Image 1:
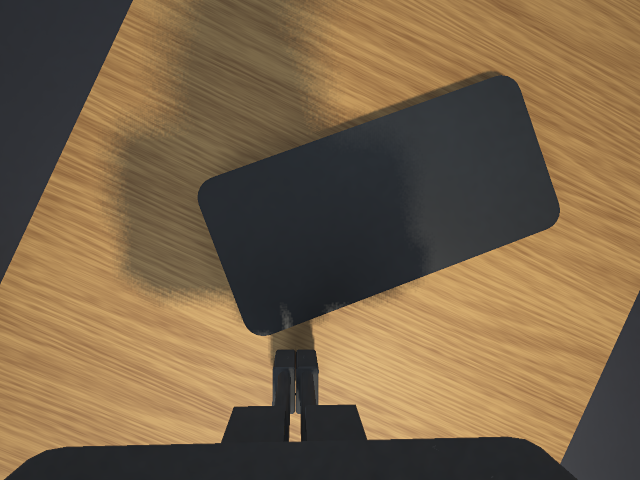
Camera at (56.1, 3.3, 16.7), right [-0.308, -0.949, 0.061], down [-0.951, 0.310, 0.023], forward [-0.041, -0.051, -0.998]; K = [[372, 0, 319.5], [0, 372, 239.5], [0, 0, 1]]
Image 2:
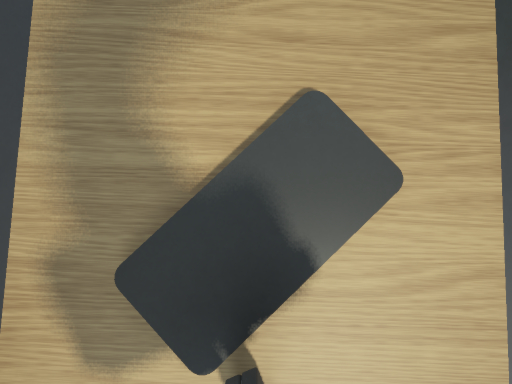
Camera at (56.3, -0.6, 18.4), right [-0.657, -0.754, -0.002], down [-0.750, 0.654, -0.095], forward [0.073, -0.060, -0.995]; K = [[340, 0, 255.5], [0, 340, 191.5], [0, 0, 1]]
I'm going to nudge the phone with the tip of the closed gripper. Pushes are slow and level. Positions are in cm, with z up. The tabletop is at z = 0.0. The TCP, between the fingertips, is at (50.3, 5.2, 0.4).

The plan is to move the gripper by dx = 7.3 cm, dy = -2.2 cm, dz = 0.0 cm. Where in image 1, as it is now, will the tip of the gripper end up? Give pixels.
(291, 195)

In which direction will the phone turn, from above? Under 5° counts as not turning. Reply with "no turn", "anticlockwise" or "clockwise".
clockwise
